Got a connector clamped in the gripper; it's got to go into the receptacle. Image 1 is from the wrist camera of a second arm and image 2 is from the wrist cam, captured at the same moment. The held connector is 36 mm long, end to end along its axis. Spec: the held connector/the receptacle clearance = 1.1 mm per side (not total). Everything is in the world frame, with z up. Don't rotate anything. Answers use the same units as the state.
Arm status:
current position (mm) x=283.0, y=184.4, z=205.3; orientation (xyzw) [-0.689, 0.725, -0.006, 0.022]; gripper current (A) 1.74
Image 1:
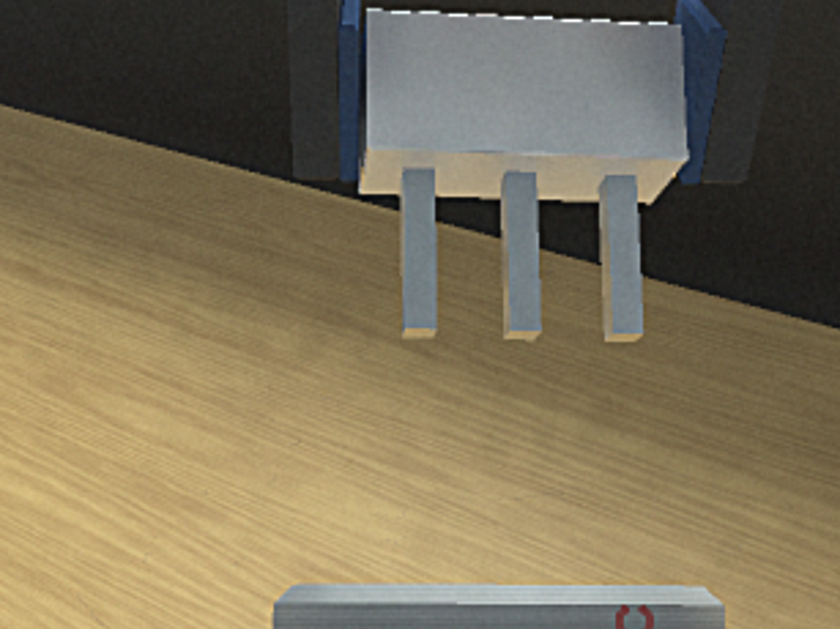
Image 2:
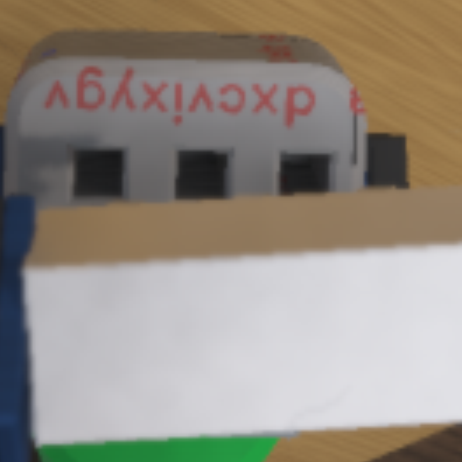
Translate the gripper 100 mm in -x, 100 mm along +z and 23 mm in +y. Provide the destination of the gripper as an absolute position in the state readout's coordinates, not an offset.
x=183.0, y=207.4, z=305.3
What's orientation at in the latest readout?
[-0.689, 0.725, -0.006, 0.022]
